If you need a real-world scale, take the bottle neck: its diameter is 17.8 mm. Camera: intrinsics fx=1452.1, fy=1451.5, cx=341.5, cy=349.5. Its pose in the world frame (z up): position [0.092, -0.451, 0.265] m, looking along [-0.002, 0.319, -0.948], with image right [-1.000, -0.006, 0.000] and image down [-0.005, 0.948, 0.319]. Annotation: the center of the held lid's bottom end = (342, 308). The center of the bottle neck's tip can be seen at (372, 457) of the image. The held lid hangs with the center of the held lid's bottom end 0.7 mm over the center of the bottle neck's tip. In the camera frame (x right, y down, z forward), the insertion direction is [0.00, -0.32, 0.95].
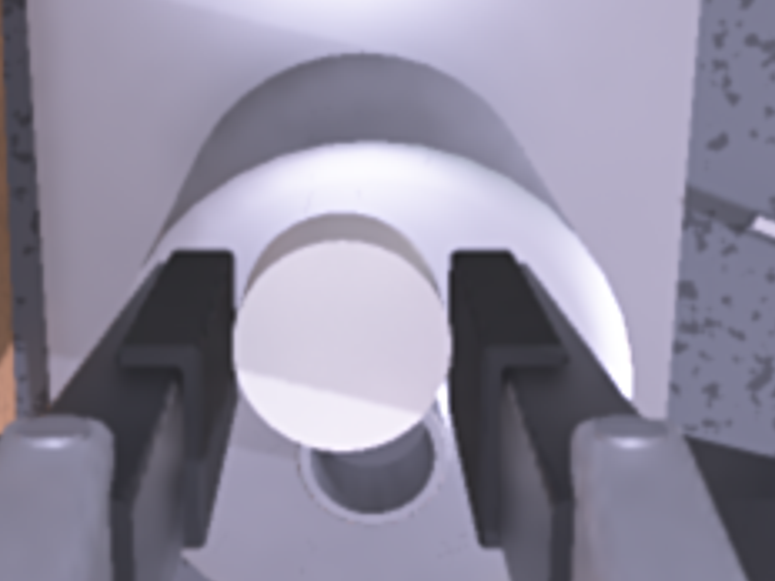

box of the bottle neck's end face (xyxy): [296, 386, 448, 526]
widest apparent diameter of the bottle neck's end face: 153 px
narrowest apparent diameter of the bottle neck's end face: 140 px
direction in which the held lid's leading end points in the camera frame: [0.00, -0.27, 0.96]
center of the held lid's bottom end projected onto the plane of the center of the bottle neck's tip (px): (342, 306)
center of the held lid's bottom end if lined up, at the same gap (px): (372, 459)
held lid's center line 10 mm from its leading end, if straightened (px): (342, 335)
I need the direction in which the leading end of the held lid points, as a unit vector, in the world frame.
[0.00, 0.05, -1.00]
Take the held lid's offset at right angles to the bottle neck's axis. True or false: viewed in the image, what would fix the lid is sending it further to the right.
True
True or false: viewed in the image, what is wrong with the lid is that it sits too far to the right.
False
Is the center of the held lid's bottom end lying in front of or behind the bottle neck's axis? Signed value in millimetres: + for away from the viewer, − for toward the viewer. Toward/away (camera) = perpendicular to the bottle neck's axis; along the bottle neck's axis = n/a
-18.4
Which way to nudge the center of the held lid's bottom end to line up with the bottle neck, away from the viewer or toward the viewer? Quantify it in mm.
18.4 mm away
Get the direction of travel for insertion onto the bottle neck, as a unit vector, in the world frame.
[0.00, 0.00, -1.00]
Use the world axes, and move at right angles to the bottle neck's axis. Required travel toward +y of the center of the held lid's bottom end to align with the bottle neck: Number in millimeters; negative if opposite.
18.3
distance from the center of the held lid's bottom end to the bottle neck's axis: 18.6 mm
